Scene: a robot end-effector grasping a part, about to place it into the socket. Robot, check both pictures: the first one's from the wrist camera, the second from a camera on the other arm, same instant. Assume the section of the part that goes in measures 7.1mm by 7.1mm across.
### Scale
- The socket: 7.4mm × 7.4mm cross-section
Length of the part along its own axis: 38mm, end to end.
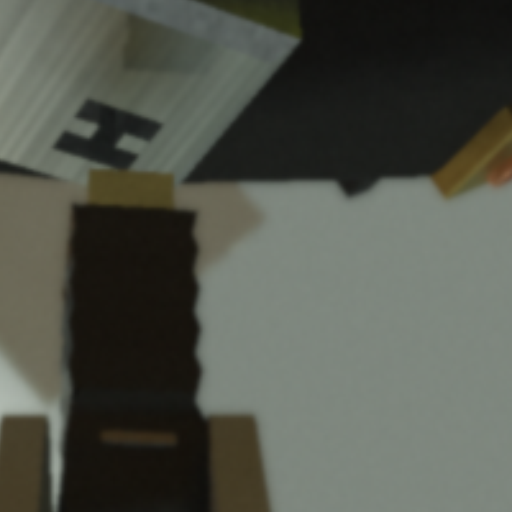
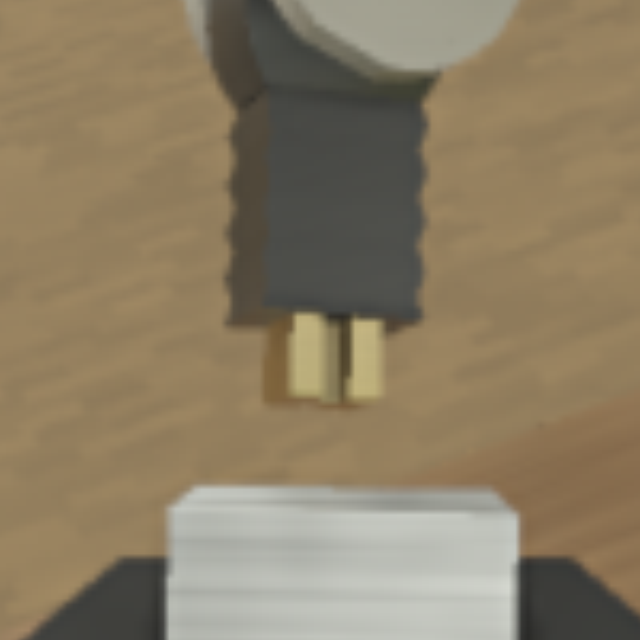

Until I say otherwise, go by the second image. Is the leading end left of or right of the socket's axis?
Right
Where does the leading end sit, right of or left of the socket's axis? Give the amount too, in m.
0.0014 m right
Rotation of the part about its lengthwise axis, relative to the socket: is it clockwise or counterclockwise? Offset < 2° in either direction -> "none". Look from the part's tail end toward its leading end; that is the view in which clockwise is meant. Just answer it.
Counterclockwise
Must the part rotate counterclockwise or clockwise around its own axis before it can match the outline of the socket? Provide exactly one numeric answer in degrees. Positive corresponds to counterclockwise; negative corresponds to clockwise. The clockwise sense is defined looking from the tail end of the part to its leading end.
-21
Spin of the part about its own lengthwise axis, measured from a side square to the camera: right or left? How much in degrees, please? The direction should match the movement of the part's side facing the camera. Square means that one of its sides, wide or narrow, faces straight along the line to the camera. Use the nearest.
Unclear from this view: probably between 7° left and 26° right. I'd look again from closer, or from another side.
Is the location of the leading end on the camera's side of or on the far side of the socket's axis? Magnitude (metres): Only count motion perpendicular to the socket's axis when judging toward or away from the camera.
0.0013 m to the camera's side
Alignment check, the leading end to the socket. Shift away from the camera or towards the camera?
Away
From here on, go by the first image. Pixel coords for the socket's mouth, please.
(107,136)
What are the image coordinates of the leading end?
(127,195)
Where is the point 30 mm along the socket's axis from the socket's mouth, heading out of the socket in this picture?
(104,434)
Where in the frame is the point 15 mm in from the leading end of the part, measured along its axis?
(127,344)
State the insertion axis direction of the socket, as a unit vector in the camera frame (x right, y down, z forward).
[0.00, -0.83, 0.55]
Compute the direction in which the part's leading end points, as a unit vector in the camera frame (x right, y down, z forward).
[0.00, -0.83, 0.55]
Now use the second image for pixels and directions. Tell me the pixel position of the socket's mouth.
(300,497)
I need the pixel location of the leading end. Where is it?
(320,403)
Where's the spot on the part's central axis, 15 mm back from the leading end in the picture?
(325,210)
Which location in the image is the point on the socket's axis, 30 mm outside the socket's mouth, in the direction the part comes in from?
(310,114)
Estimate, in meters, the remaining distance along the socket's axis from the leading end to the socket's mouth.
0.0071 m
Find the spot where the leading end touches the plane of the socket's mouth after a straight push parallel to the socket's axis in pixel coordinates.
(318,496)
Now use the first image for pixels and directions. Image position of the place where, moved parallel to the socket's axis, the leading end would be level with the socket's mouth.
(127,131)
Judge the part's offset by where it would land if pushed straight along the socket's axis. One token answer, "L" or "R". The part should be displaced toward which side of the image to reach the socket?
L
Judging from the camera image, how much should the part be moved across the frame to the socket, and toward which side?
1.8 mm toward the left
